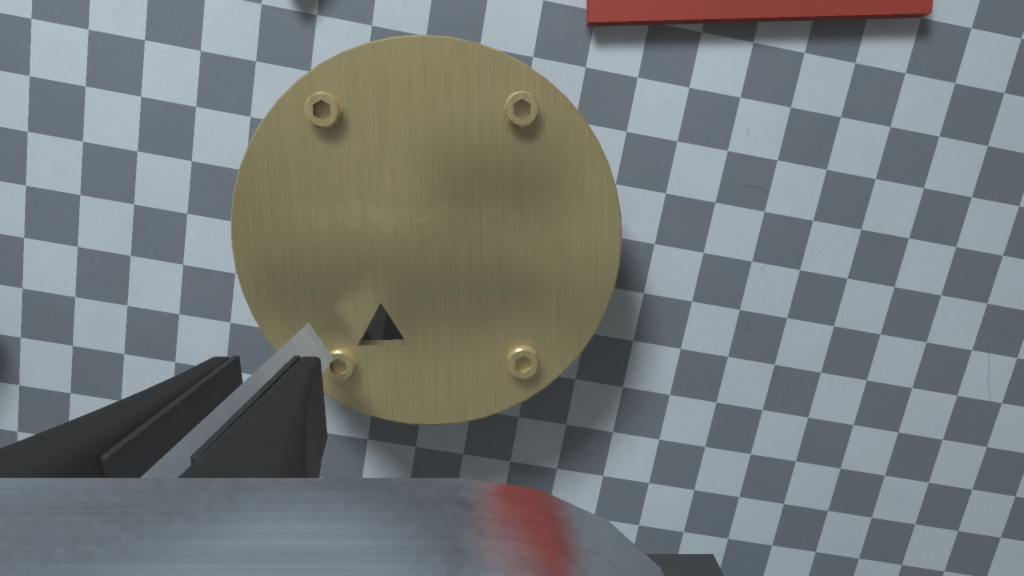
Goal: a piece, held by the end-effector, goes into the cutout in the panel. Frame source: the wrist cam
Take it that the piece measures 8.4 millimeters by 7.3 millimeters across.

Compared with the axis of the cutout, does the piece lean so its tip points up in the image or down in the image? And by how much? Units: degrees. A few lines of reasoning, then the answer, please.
Tip at [310, 347]
10 mm back along its center line: [293, 364]
If it were straight, that would be at [291, 363]
The difference has a component of 1.9 px down in the image
At about 5.55 px/mm, that's 1.9 / 5.55 = 0.3 mm
Its tail end leans asin(0.3 / 10) = 2° that way, so its tip points up in the image
Final answer: Up, 2°
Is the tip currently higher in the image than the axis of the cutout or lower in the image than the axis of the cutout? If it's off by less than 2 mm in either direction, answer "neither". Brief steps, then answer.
Tip at [310, 347], cutout at [382, 331]
Gap along the axis ≈ 8.7 mm
Pushed straight in, it lands at [324, 335]
Its miss has a component of 4.1 px down in the image
Scale that way ≈ 4.71 px/mm
Offset = 4.1 / 4.71 = 0.9 mm
Final answer: neither
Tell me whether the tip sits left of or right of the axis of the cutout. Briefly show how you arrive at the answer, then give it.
Tip at [310, 347], cutout at [382, 331]
Gap along the axis ≈ 8.7 mm
Pushed straight in, it lands at [324, 335]
Its miss has a component of 58.2 px left
Scale that way ≈ 4.88 px/mm
Offset = 58.2 / 4.88 = 11.9 mm
Final answer: Left
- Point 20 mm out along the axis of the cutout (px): [358, 359]
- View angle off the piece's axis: 24°
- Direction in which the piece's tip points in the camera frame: [-0.06, -0.21, 0.98]
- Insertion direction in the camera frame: [-0.03, -0.17, 0.98]
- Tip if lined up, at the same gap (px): [372, 342]
